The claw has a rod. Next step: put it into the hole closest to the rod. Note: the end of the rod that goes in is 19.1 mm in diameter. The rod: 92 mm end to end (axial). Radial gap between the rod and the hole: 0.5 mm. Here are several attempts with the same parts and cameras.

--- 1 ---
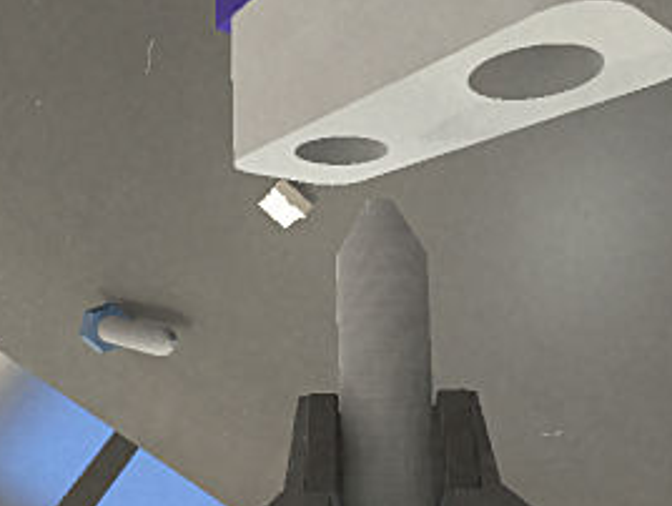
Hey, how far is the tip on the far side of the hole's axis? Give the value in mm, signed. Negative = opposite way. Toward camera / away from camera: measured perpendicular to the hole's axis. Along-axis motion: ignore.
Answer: +0.4
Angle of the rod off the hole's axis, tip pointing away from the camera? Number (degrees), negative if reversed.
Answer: 0
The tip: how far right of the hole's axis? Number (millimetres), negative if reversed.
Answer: +7.7
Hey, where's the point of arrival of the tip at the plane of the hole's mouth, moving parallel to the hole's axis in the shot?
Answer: (378, 151)

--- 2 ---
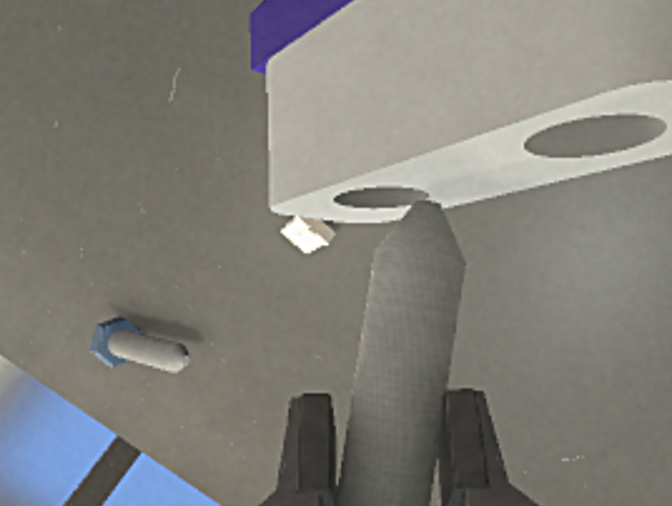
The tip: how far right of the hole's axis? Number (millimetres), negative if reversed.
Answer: +9.8
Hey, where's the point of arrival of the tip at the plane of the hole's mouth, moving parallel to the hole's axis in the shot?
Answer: (428, 198)

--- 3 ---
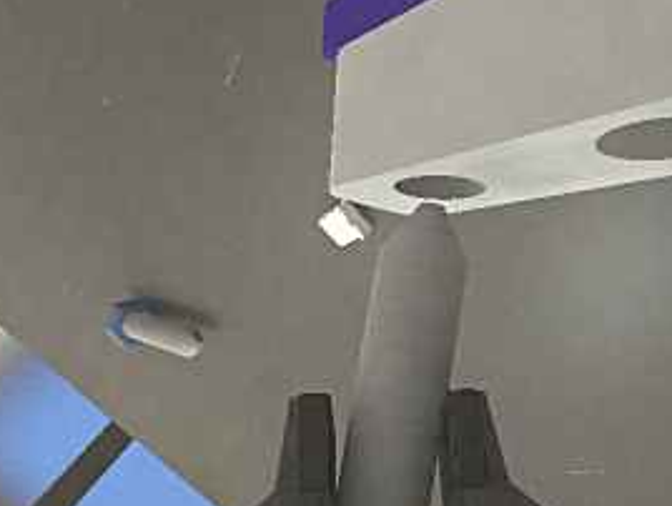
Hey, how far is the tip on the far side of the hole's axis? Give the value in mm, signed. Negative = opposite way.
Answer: -1.6
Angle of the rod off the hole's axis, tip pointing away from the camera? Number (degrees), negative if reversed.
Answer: +2
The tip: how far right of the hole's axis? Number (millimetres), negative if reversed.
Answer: -1.4
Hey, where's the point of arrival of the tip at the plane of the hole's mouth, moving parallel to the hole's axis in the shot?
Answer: (433, 186)

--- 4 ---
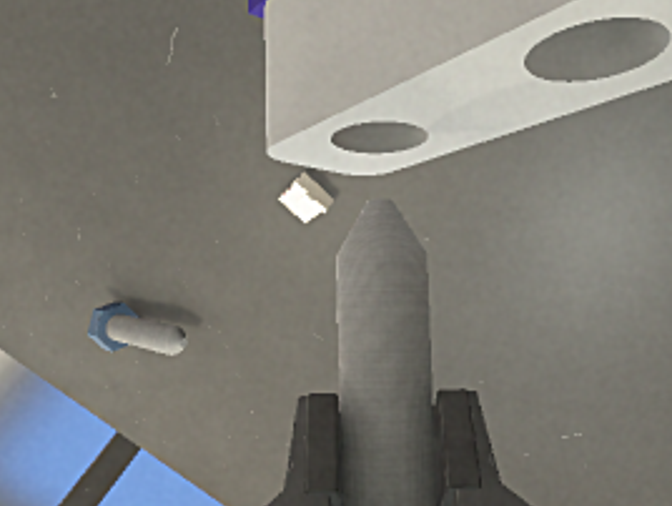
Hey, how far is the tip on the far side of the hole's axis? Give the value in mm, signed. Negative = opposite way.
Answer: +4.1
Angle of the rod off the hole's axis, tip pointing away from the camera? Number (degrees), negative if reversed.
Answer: 0
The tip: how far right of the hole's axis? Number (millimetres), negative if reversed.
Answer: -0.2
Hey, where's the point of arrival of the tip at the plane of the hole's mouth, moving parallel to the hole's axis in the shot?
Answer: (378, 145)

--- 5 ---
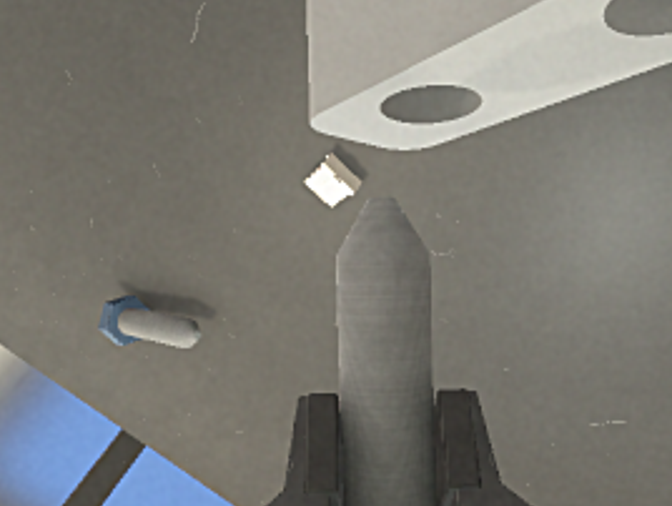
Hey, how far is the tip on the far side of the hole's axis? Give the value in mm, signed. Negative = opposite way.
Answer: +3.3
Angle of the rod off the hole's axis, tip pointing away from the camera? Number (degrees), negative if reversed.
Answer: -7
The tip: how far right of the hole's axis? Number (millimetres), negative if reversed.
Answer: -10.4
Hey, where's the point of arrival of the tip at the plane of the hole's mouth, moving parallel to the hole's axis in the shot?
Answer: (378, 115)
